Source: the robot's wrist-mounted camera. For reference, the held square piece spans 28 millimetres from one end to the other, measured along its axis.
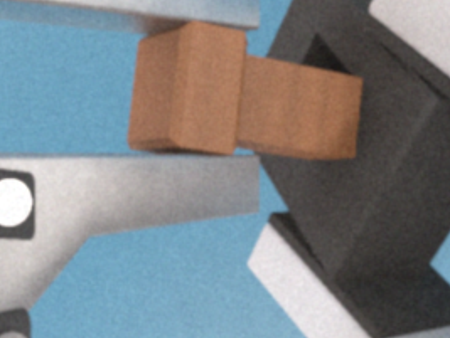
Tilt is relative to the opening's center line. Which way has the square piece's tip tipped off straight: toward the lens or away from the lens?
Toward the lens, by 2°.

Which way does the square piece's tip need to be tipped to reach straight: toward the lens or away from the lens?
Away from the lens, by 2°.

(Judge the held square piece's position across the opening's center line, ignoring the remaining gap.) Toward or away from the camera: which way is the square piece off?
Toward the camera

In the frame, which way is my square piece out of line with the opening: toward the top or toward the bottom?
bottom

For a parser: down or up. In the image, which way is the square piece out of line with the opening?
down

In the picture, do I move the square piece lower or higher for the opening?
Move it higher in the picture.
